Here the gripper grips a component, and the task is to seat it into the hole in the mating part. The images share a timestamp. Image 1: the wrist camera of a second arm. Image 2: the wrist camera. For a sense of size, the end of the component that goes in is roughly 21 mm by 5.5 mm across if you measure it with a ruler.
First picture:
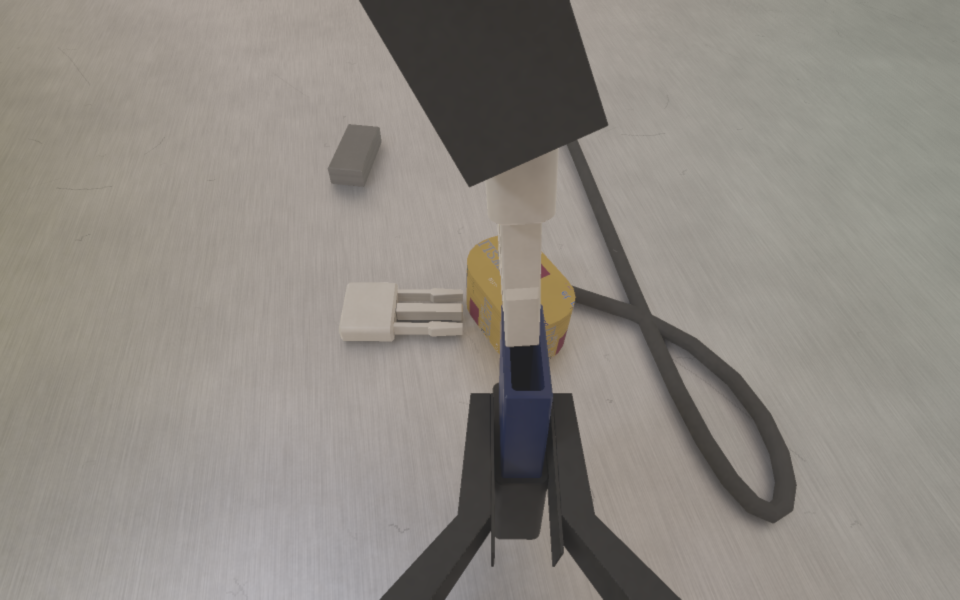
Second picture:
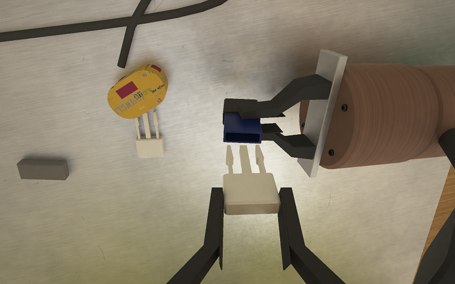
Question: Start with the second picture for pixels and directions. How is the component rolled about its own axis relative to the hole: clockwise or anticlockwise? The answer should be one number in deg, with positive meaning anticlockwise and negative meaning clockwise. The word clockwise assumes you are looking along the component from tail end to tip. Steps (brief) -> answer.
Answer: Across its tip, its midline runs from (226, 149) to (258, 148)
Matched to the hole, that would run from (226, 148) to (258, 148)
So it's rolled about 2° anticlockwise
Answer: 2
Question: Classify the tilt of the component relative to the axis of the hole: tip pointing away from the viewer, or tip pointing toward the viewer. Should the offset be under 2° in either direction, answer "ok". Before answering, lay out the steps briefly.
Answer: If it were straight, the component would be seen about 31° from end-on
It's seen about 35° from end-on
Its tail end leans 35 - 31 = 4° away from the viewer, so its tip points toward the viewer
Answer: toward
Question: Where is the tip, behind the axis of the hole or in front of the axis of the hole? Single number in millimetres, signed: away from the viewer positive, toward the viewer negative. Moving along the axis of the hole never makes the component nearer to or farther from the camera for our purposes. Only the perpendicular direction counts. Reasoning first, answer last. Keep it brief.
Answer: The second picture: tip at (242, 148), hole at (242, 137)
The first picture: tip at (518, 303), hole at (525, 345)
Let g be the gap along the axis, d the offset away from the second picture's camera, and s the offset to the right in the second picture
s ≈ -0.2 mm
In the second picture it looks 6.7 mm out along the axis: 0.48 g + 0.88 d = 6.7
In the first picture it looks 7.2 mm out along the axis: 0.68 g - 0.16 d - 0.71 s = 7.2
Solving: g = 10.8 mm, d = 1.7 mm
Answer: 1.7
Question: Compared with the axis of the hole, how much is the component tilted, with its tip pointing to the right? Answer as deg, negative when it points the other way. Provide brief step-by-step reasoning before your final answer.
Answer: Tip at (242, 148)
30 mm back along its center line: (248, 183)
If it were straight, that would be at (244, 180)
The difference has a component of 3.5 px to the right
At about 2.04 px/mm, that's 3.5 / 2.04 = 1.7 mm
Its tail end leans asin(1.7 / 30) = 3° that way, so its tip points to the left
Answer: -3
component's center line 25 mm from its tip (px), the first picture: (515, 181)
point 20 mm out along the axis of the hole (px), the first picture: (531, 262)
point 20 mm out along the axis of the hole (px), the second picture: (243, 154)
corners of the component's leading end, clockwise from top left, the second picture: (226, 145), (259, 144), (258, 152), (226, 152)
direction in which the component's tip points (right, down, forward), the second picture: [-0.05, -0.56, 0.83]
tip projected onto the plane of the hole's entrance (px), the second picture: (242, 139)
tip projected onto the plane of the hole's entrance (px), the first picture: (515, 345)
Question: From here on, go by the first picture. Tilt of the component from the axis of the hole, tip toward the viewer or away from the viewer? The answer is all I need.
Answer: away
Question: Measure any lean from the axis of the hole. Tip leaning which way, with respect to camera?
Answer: Away from the camera.
